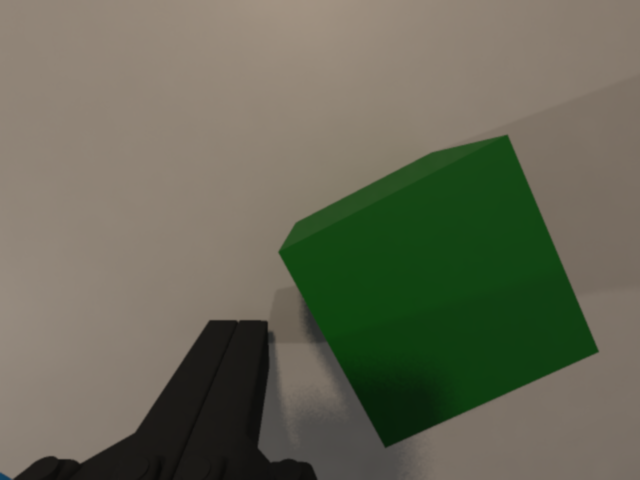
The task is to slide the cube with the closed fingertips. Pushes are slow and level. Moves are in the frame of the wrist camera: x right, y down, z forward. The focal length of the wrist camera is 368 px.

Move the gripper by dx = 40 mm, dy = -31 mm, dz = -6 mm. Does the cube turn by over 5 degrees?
Yes.

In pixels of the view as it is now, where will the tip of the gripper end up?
(370, 244)

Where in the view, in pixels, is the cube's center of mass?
(412, 272)

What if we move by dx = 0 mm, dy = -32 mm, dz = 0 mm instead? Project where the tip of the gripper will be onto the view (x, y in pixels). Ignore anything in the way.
(239, 241)
